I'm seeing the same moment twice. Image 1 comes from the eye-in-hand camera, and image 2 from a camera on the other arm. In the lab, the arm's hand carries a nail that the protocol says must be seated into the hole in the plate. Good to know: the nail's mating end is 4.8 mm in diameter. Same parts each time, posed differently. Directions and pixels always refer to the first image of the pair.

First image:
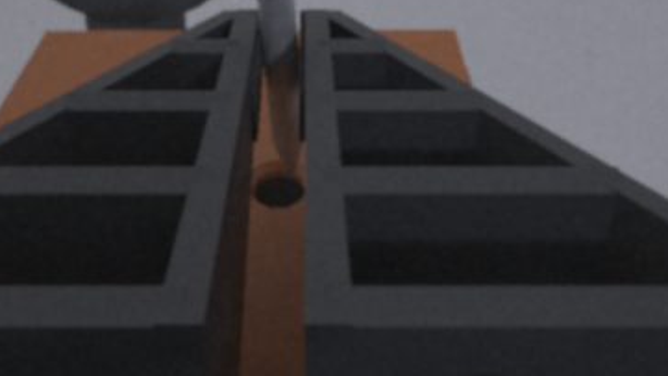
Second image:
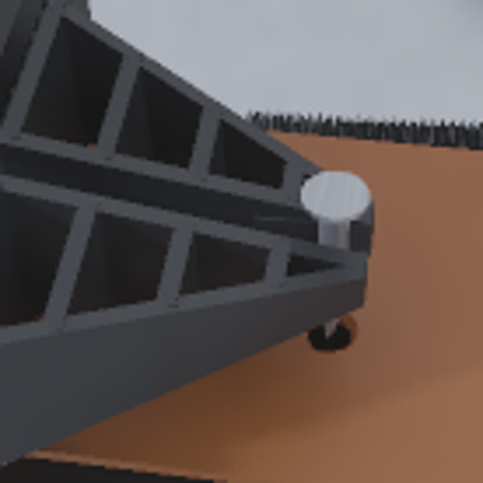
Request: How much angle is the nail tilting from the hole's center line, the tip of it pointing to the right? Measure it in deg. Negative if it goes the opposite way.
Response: 3
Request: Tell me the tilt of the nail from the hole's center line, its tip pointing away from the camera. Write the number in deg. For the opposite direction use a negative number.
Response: -2
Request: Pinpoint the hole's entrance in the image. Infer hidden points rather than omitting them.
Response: [278, 183]

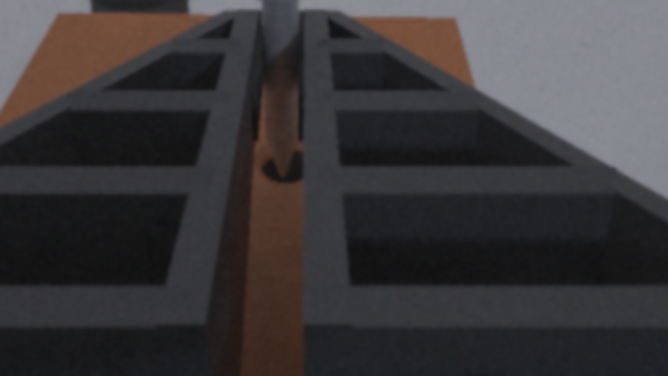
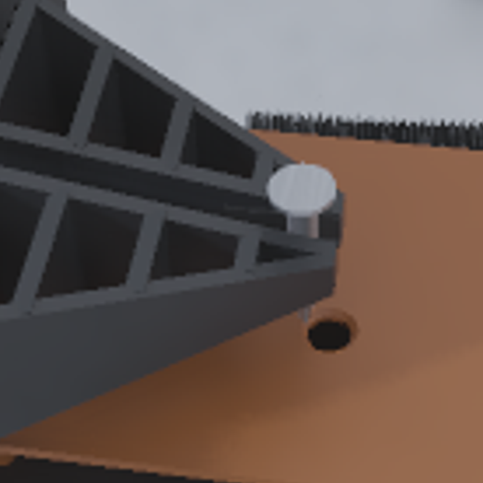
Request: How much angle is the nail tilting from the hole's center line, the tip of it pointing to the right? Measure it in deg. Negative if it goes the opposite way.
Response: 0
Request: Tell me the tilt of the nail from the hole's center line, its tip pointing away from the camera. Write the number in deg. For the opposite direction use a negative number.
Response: 0
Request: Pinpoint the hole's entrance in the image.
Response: [286, 160]

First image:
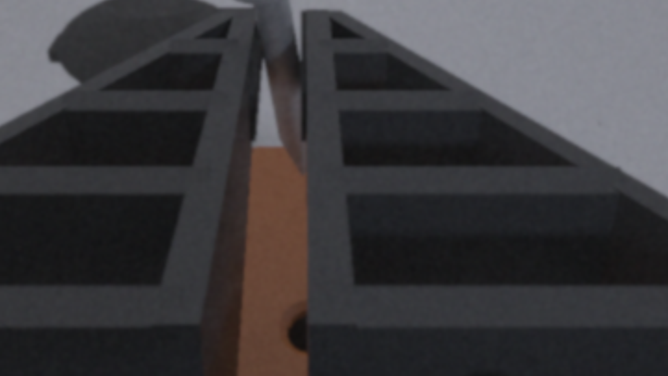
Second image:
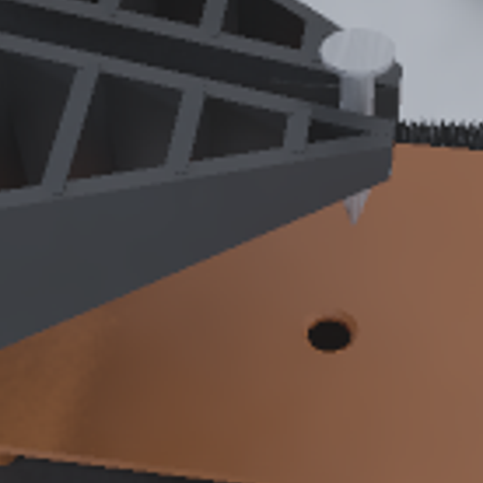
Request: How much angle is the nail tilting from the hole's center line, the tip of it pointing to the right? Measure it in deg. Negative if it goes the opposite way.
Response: 5
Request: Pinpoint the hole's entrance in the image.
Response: [311, 326]

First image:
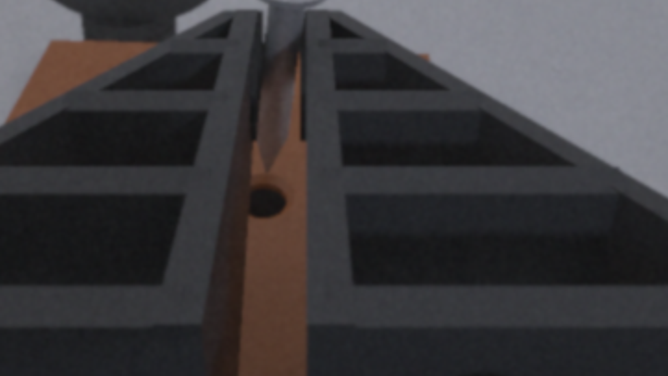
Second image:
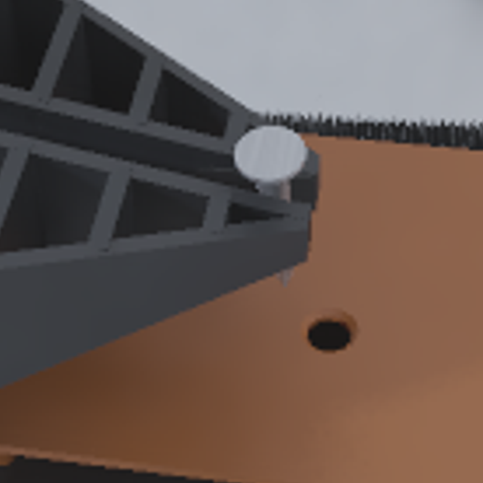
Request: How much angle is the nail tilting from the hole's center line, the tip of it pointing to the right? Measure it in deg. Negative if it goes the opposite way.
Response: -5
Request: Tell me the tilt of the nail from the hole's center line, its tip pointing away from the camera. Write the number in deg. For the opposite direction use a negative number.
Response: 2
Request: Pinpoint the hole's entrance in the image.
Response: [263, 195]
